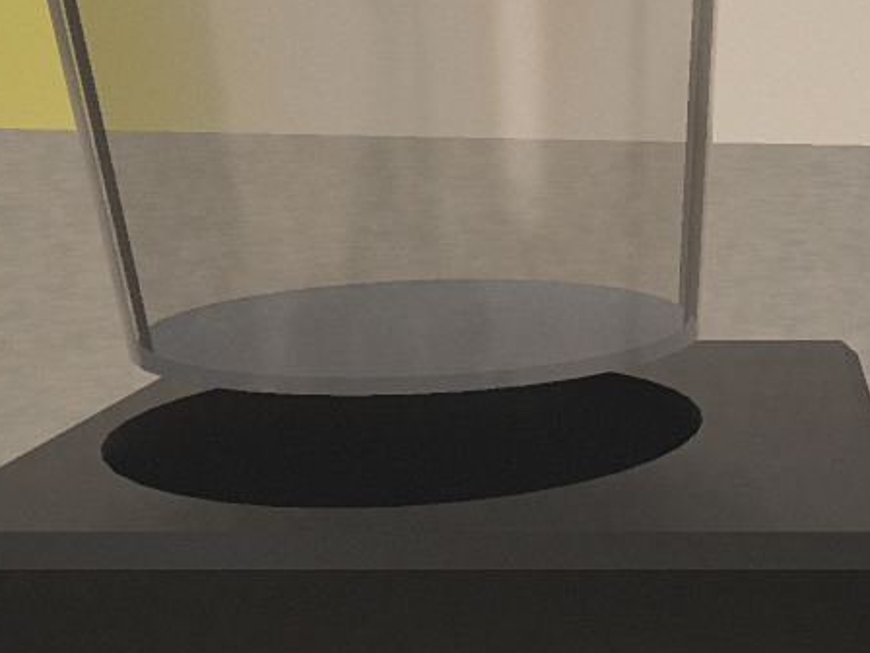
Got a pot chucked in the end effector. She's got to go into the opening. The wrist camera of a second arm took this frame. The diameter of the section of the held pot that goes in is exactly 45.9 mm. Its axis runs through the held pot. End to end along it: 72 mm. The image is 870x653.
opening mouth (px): [414, 420]
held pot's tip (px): [425, 331]
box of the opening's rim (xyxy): [101, 361, 700, 507]
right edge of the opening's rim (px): [696, 404]
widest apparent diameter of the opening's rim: 601 px
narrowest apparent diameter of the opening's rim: 143 px
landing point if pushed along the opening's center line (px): [434, 443]
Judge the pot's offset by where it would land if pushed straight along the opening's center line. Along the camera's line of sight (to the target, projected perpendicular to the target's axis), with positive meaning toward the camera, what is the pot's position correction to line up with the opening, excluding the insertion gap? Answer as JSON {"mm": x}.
{"mm": -8.4}
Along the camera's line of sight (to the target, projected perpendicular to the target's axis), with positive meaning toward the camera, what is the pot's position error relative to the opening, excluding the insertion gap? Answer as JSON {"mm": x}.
{"mm": 8.4}
